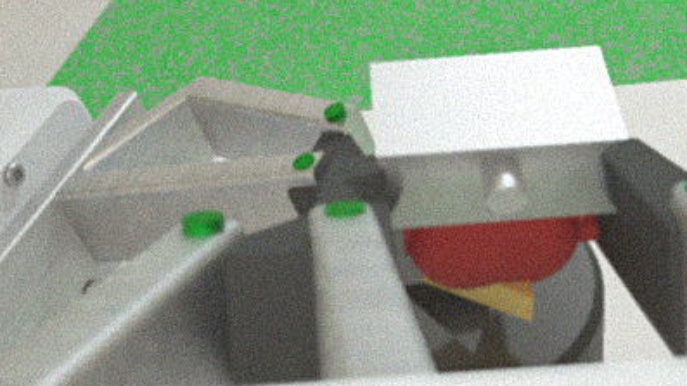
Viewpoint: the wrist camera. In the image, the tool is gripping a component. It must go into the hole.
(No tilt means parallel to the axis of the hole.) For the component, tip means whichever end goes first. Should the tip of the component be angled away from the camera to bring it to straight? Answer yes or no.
no
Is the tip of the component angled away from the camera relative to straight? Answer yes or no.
yes
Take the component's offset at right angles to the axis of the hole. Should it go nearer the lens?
No
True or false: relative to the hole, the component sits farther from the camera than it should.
False
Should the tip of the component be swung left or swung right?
It should be swung right.
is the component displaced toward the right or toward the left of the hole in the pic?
toward the right
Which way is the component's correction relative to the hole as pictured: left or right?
Left
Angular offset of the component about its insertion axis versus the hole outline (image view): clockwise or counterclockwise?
counterclockwise
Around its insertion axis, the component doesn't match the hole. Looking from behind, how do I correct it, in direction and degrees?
Clockwise by 23°
